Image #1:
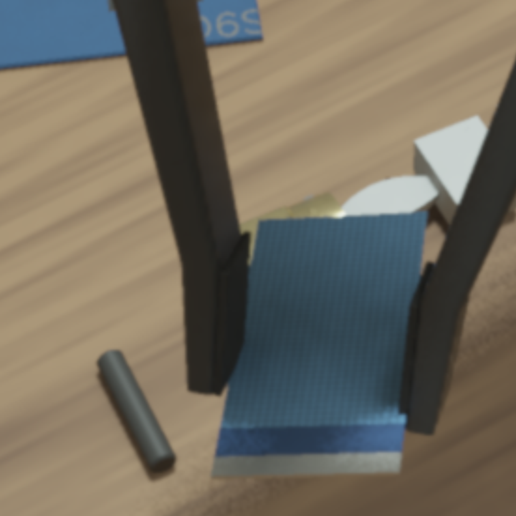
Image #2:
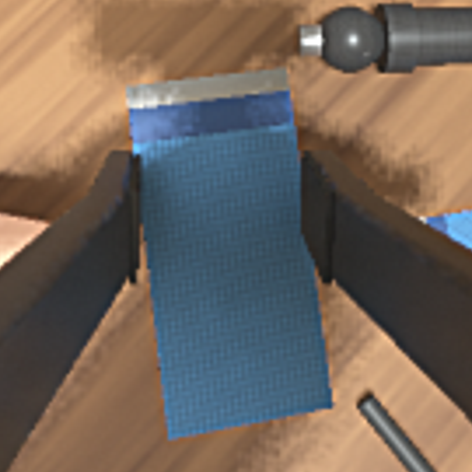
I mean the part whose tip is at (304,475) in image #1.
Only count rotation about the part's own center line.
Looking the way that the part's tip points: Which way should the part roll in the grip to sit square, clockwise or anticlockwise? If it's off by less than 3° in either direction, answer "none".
Anticlockwise
